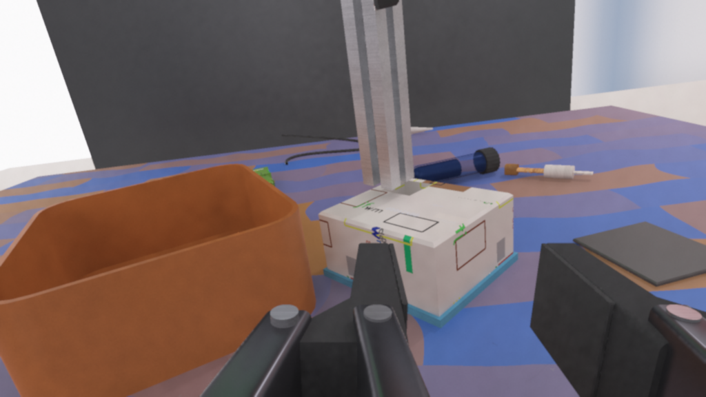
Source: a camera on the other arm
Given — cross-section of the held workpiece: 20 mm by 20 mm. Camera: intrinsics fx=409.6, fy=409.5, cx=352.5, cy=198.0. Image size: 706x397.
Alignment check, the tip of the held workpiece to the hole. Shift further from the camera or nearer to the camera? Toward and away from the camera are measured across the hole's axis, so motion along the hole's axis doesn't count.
Further

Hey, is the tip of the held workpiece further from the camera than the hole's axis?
No

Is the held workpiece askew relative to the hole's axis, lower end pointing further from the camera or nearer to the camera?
Further

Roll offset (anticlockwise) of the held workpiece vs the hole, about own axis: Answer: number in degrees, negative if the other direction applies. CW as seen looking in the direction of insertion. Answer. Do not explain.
3

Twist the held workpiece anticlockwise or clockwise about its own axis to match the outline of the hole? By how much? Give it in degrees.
Clockwise, 3°

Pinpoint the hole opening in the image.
x=406, y=187

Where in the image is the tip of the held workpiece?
x=388, y=180

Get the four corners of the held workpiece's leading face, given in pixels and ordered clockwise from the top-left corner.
x=363, y=184, x=385, y=171, x=414, y=177, x=392, y=190

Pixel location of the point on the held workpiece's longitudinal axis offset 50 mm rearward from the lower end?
x=379, y=89

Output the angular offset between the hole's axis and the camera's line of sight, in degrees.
71°

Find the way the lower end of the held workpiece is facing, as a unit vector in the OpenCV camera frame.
[0.13, 0.91, 0.40]

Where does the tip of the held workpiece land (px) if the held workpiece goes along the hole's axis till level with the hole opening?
x=390, y=192

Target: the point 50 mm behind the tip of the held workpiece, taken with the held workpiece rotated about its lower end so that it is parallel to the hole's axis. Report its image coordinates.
x=379, y=88
